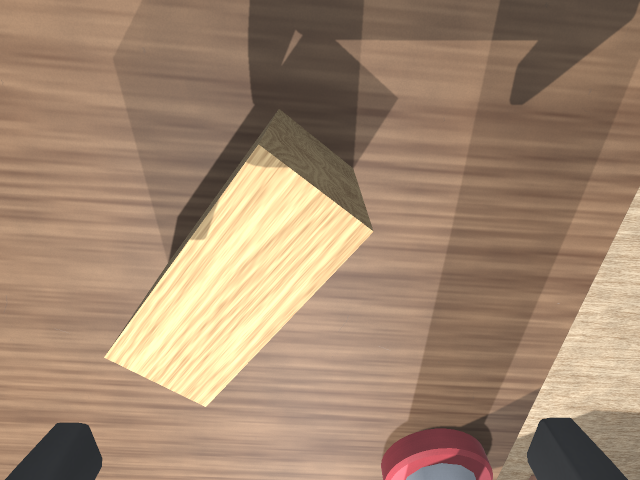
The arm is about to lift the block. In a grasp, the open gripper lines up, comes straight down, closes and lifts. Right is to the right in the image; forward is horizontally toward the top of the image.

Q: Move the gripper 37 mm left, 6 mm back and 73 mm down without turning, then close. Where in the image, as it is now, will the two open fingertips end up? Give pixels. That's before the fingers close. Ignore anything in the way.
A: (102, 290) and (352, 288)

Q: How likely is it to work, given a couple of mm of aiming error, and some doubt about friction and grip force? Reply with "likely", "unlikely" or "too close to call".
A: likely

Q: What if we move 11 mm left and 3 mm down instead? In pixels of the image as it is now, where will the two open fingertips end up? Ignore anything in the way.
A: (60, 430) and (484, 426)
